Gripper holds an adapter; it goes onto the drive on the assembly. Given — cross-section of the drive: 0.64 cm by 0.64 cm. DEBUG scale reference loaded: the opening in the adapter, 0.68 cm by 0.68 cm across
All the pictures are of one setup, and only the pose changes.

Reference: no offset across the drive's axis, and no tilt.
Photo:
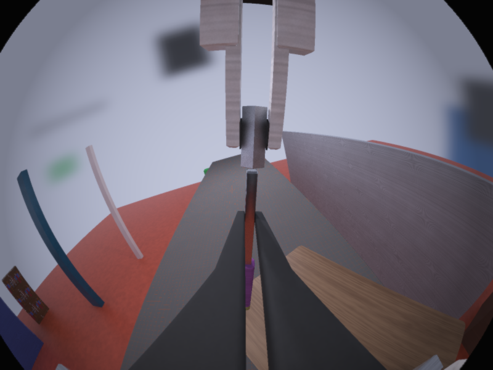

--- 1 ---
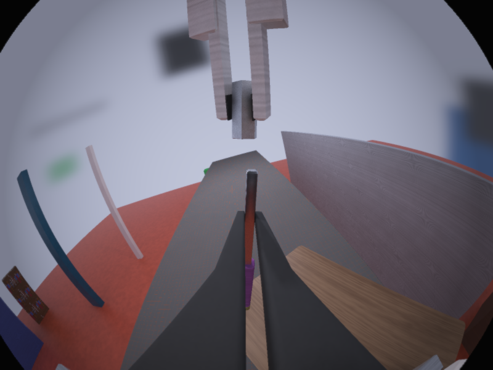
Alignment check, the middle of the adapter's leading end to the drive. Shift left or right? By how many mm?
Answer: Right, 5 mm

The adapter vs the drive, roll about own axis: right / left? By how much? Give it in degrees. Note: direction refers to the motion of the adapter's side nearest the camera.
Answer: Left, 11 degrees
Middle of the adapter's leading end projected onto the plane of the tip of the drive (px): [243, 167]

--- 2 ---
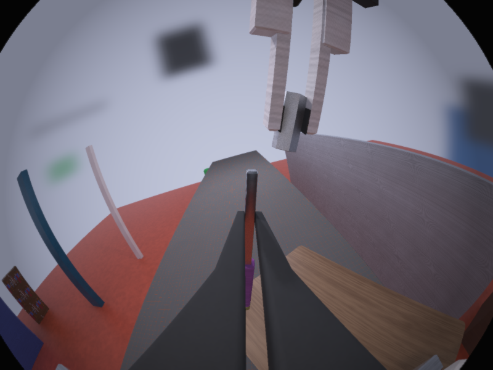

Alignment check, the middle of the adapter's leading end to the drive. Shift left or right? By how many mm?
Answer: Left, 17 mm

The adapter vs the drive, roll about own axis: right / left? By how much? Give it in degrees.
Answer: Right, 11 degrees
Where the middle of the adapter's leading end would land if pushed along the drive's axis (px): [281, 169]

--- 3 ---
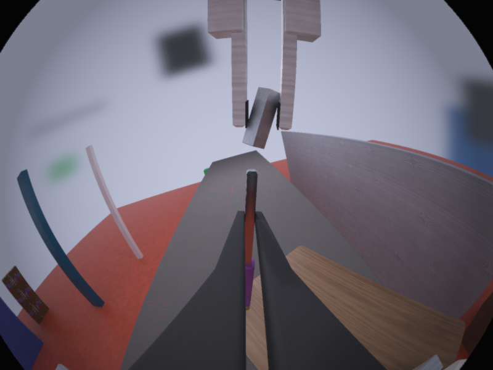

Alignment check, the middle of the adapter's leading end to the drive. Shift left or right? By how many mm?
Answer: 0 mm

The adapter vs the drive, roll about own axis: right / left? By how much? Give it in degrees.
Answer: Left, 5 degrees
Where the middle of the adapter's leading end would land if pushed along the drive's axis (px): [252, 168]

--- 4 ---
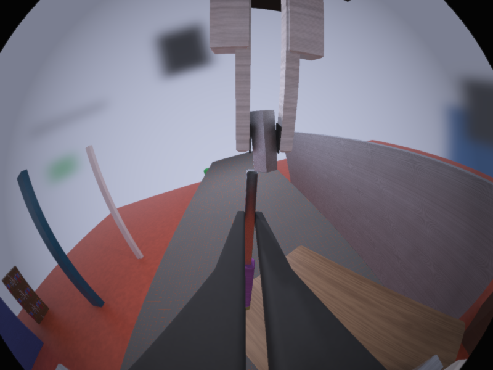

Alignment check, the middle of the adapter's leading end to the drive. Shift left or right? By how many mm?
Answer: Left, 7 mm

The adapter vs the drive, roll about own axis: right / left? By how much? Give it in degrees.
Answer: 0 degrees
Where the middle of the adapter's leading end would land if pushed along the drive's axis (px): [265, 170]

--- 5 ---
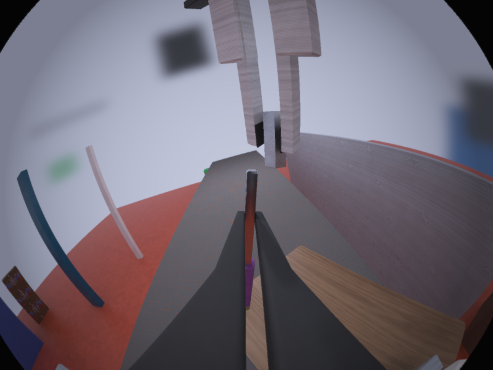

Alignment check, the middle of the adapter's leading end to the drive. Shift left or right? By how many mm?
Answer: Left, 14 mm

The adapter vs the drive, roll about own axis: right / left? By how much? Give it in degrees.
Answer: Left, 9 degrees
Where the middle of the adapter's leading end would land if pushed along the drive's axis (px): [275, 167]

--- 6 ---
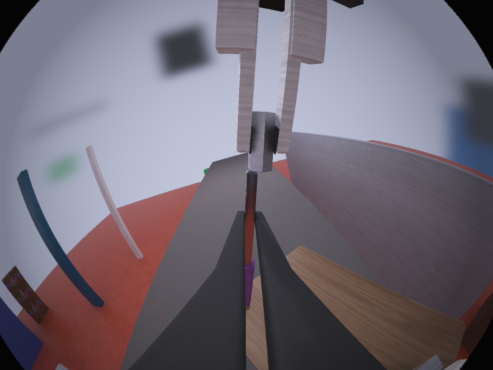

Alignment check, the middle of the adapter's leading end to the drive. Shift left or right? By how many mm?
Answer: Left, 4 mm

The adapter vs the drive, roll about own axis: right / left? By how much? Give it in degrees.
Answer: Right, 7 degrees
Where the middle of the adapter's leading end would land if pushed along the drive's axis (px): [259, 169]

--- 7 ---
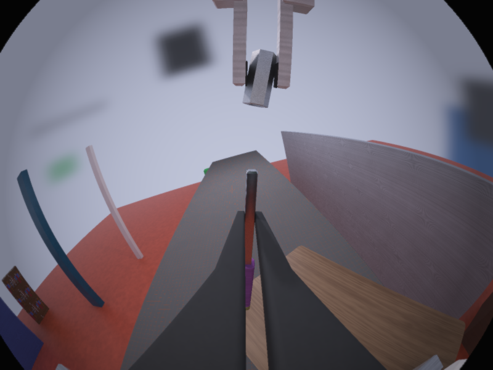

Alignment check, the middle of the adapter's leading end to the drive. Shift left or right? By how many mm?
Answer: 0 mm

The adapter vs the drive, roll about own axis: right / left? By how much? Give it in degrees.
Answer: Left, 26 degrees
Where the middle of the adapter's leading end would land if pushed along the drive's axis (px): [252, 167]
